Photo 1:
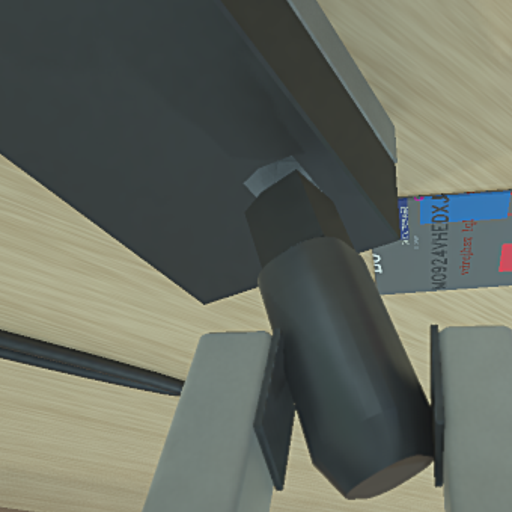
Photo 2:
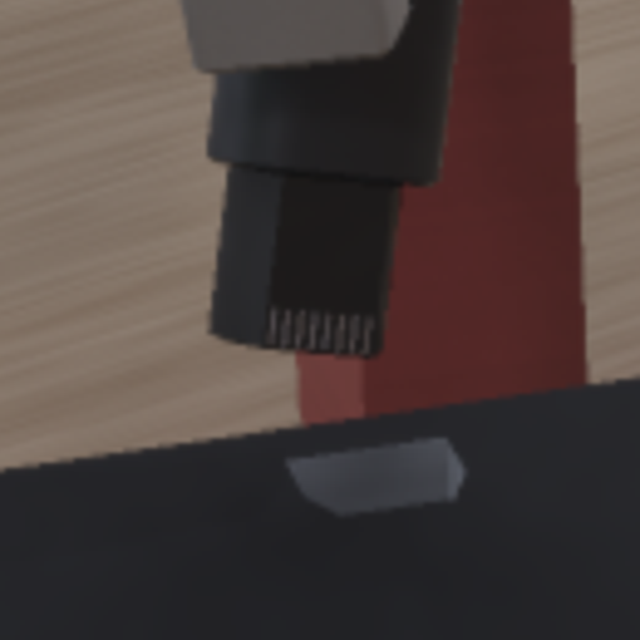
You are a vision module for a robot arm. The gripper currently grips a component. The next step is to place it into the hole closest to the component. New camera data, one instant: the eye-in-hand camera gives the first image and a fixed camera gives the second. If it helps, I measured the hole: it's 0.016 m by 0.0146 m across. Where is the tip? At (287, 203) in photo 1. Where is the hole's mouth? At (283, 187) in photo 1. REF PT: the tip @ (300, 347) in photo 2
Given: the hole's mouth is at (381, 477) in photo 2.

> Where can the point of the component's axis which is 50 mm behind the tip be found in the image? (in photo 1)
(379, 444)
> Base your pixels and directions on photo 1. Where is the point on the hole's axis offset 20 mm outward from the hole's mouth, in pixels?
(274, 258)
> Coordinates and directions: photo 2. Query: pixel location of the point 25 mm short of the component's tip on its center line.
(332, 93)
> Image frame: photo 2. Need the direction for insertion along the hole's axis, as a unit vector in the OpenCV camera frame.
[0.01, 0.95, 0.30]
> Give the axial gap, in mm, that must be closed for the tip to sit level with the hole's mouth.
12.2 mm
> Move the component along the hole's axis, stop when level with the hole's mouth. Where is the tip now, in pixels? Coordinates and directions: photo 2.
(307, 462)
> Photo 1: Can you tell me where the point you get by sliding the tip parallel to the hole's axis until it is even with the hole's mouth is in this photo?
(292, 162)
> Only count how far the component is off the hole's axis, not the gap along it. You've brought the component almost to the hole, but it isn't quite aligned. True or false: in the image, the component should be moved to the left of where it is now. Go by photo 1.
True
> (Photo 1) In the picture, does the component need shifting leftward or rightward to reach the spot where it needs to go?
It needs shifting leftward.
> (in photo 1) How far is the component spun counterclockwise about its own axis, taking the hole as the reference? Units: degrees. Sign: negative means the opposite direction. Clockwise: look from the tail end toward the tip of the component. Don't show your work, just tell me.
1
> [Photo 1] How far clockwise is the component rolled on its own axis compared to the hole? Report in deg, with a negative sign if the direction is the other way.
-1
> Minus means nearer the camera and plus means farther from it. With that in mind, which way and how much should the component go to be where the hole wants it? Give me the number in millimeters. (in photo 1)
+8.6 mm
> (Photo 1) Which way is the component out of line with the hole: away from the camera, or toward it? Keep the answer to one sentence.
It is out of line toward the camera.
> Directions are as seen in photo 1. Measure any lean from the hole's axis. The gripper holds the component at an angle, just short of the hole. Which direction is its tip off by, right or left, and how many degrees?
Left, 21 degrees
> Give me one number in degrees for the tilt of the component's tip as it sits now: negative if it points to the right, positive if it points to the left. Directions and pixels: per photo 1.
+21°
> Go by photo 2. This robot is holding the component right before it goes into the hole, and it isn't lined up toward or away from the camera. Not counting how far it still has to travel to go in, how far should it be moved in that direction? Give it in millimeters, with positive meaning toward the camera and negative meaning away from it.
+4.9 mm
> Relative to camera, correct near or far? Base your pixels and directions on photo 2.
Near
